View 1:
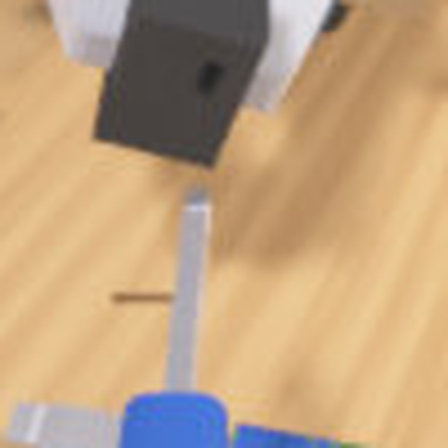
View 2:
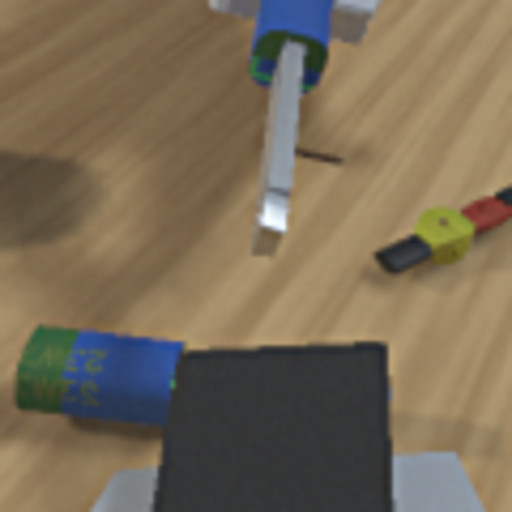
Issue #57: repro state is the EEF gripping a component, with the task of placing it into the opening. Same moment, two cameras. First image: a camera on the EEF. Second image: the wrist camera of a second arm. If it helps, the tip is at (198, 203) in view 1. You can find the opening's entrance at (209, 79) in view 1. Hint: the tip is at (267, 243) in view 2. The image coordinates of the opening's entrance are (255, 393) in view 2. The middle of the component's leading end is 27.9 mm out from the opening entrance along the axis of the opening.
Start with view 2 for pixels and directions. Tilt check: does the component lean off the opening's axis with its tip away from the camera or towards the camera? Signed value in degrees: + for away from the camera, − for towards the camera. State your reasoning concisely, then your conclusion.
Tip at (267, 243)
50 mm back along its center line: (291, 34)
If it were straight, that would be at (286, 45)
The difference has a component of 11.8 px towards the camera
At about 4.26 px/mm, that's 11.8 / 4.26 = 2.8 mm
Its tail end leans asin(2.8 / 50) = 3° that way, so its tip points away from the camera
Answer: 3
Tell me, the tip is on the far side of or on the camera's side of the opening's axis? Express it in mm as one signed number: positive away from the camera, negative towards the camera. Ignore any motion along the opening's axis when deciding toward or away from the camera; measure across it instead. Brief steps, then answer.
View 2: tip at (267, 243), opening at (255, 393)
View 1: tip at (198, 203), opening at (209, 79)
Let g be the gap along the axis, d the offset away from view 2's camera, and s the offset to the right in view 2
s ≈ -0.2 mm
In view 2 it looks 21.5 mm out along the axis: 0.83 g - 0.55 d = 21.5
In view 1 it looks 20.2 mm out along the axis: 0.64 g + 0.77 d - 0.07 s = 20.2
Solving: g = 27.9 mm, d = 3.0 mm
Answer: 3.0
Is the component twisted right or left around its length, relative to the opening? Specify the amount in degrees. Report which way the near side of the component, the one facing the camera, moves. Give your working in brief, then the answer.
Across its tip, its midline runs from (256, 240) to (279, 245)
Matched to the opening, that would run from (255, 243) to (280, 242)
So it's rolled about 19° right
Answer: Right, 19 degrees
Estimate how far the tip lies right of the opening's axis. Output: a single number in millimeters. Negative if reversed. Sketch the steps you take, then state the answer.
Tip at (267, 243), opening at (255, 393)
Gap along the axis ≈ 27.9 mm
Pushed straight in, it lands at (252, 407)
Its miss has a component of 1.2 px left
Scale that way ≈ 8.04 px/mm
Offset = 1.2 / 8.04 = 0.1 mm
Answer: -0.1
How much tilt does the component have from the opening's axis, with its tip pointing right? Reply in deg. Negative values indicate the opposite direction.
-1
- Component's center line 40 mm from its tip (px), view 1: (177, 413)
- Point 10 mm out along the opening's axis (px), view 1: (206, 116)
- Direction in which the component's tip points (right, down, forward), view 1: [-0.03, -0.63, 0.77]
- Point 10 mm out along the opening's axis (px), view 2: (261, 328)
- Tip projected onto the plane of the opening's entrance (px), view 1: (207, 92)
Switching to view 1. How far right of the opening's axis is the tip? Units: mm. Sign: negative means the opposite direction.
-0.1
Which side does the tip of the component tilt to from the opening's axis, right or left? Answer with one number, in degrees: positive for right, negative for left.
1
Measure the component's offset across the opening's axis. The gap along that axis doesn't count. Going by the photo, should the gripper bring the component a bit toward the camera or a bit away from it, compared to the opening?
A bit toward the camera, 3.1 mm.
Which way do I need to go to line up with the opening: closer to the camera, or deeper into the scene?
Closer to the camera.
